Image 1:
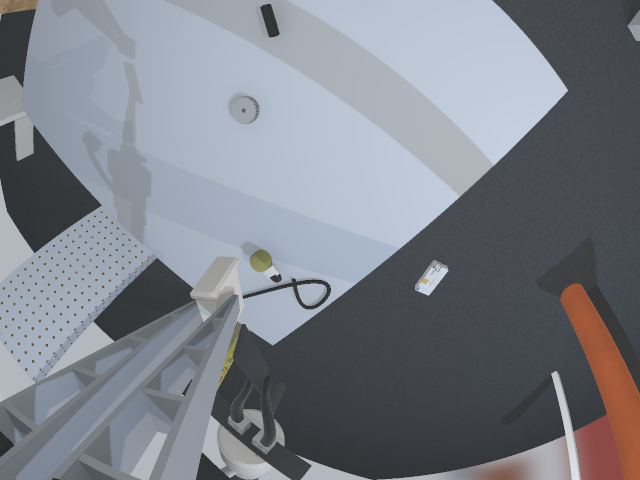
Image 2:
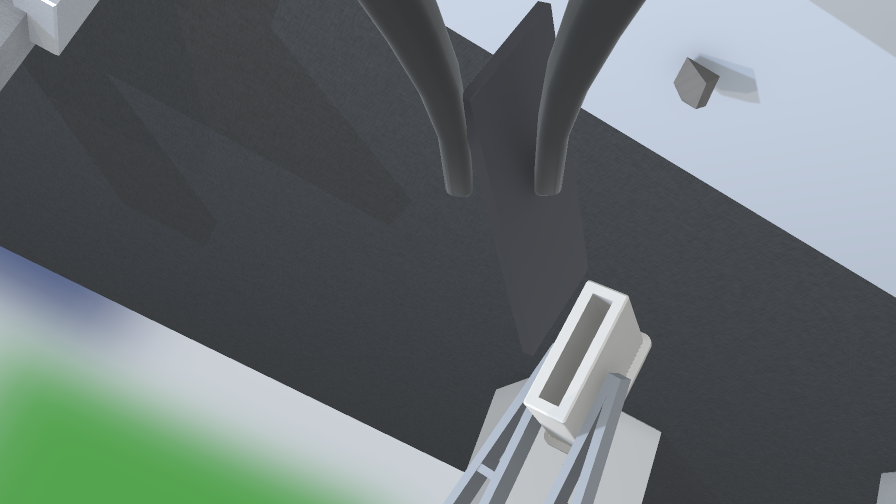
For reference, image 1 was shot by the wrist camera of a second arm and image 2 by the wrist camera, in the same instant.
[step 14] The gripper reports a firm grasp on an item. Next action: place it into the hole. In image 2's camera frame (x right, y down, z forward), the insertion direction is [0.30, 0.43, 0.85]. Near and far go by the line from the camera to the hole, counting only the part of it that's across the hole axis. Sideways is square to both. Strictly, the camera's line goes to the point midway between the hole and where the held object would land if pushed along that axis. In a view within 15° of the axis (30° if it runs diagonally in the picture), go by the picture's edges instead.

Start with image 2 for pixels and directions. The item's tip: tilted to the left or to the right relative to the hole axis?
left
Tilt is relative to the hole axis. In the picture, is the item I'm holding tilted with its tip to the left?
Yes
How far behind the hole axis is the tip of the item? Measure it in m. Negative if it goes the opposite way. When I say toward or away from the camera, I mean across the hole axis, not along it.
0.0026
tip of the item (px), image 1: [238, 340]
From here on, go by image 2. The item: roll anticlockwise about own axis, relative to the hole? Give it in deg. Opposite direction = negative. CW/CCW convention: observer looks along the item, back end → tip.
1
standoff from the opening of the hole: 0.0138 m
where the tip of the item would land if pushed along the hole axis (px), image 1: [233, 320]
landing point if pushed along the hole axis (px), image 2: [570, 336]
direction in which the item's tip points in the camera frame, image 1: [-0.07, -0.77, -0.64]
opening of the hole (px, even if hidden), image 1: [228, 322]
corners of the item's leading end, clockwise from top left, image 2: [578, 266], [588, 269], [533, 356], [523, 352]
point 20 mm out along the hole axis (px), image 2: [555, 309]
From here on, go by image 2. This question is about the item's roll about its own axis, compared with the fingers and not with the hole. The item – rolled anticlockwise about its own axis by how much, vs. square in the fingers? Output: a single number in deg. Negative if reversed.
-31
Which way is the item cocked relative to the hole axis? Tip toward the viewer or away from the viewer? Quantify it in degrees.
toward, 10°
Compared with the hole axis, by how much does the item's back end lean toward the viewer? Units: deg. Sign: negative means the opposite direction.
-10
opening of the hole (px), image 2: [576, 348]
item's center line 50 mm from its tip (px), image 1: [262, 377]
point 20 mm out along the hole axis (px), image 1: [236, 350]
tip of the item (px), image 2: [556, 310]
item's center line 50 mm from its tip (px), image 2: [514, 96]
